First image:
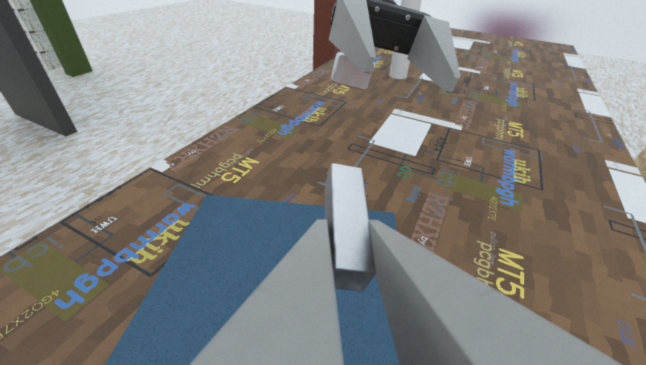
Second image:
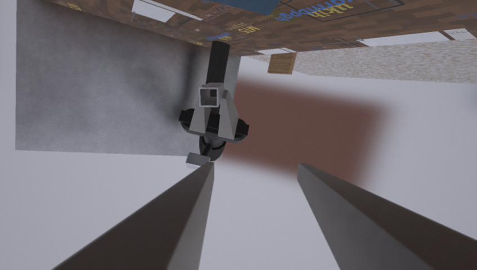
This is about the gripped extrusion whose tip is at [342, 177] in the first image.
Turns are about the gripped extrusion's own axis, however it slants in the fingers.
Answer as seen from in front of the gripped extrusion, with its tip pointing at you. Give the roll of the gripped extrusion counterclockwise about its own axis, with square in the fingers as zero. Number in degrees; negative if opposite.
+12
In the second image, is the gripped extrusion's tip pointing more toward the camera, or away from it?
toward
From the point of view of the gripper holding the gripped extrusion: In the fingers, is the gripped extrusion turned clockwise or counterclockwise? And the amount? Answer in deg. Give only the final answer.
clockwise, 12 degrees
